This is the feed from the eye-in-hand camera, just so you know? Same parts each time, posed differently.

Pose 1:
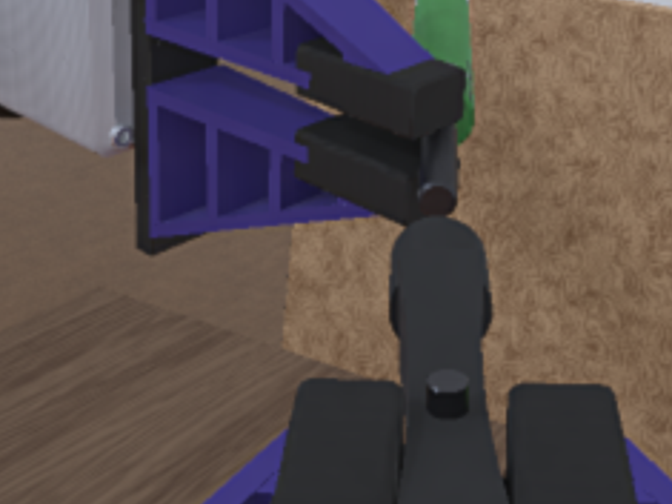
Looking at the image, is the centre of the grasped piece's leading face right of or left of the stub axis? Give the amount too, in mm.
0 mm

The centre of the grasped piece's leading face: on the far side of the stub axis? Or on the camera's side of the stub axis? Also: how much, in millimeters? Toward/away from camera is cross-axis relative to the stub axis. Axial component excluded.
5 mm to the camera's side
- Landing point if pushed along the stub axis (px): (440, 169)
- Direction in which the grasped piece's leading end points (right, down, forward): [0.01, -0.29, 0.96]

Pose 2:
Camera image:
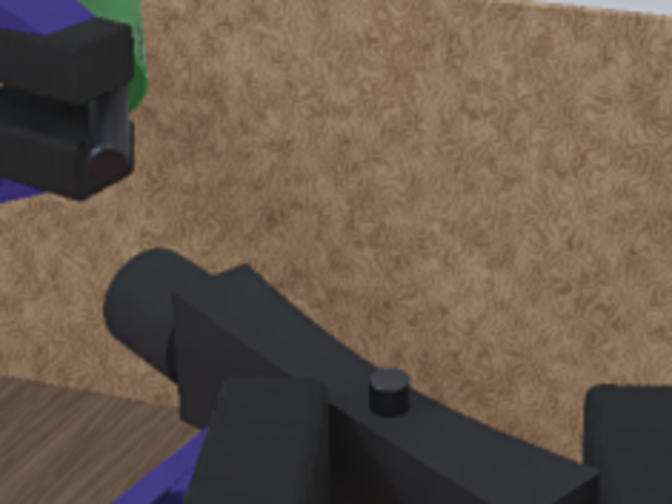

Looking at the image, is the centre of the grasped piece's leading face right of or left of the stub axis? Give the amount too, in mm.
4 mm right

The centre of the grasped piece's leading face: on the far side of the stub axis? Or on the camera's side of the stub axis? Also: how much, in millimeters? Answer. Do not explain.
5 mm to the far side
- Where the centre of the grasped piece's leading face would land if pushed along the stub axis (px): (141, 196)
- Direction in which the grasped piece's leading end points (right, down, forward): [-0.67, -0.23, 0.70]

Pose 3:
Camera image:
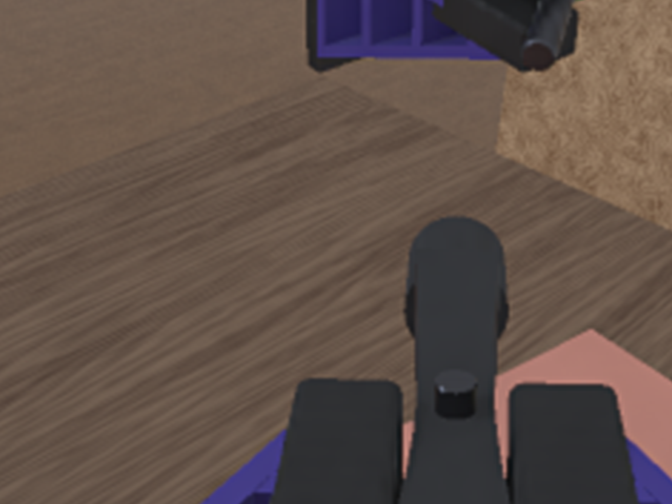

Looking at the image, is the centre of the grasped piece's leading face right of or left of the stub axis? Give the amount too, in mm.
1 mm left
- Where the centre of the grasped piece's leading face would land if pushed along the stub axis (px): (530, 55)
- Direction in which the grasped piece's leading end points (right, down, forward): [0.05, -0.30, 0.95]

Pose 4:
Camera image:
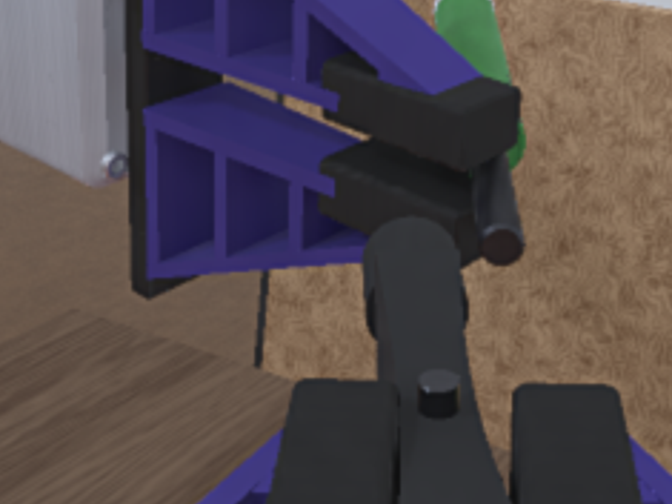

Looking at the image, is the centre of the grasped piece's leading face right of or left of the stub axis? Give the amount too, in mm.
12 mm left
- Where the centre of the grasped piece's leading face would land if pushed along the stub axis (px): (409, 252)
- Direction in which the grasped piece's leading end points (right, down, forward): [-0.06, -0.29, 0.95]

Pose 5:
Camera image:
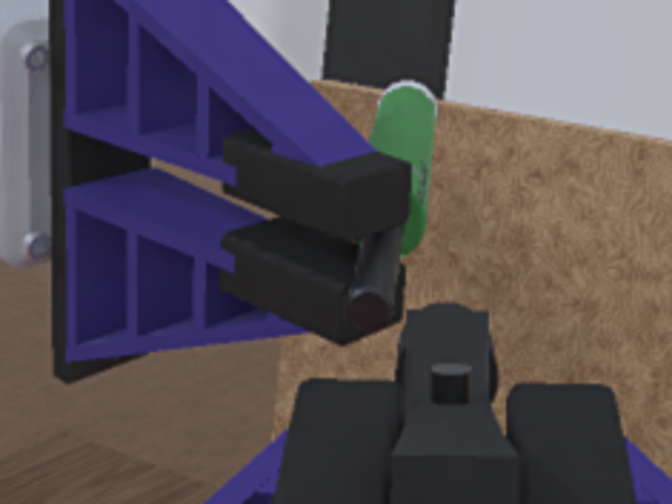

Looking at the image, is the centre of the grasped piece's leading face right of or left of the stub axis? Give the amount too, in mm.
10 mm right

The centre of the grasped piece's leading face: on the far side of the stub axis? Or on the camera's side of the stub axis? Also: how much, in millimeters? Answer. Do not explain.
3 mm to the far side
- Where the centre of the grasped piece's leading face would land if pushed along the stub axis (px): (445, 343)
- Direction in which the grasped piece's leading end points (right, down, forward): [0.02, -0.02, 1.00]
